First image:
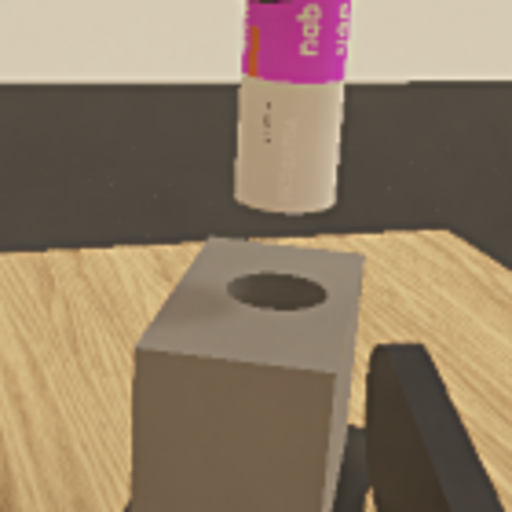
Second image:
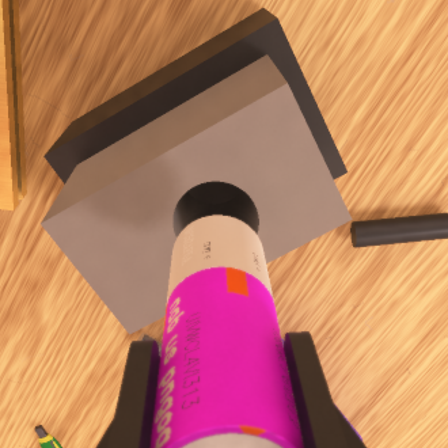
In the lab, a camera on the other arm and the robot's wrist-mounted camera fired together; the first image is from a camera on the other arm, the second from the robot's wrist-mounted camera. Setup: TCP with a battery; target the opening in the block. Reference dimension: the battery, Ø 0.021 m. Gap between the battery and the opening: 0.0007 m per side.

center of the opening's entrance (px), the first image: (277, 291)
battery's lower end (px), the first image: (284, 199)
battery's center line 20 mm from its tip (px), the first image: (291, 105)
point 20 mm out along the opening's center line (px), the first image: (283, 202)
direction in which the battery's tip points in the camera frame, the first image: [-0.06, 0.92, 0.39]
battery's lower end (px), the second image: (218, 257)
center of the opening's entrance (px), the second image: (216, 223)
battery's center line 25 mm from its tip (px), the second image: (220, 312)
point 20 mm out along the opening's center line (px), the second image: (218, 255)
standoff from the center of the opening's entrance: 20.7 mm
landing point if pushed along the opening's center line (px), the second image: (216, 223)
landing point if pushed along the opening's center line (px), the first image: (277, 291)
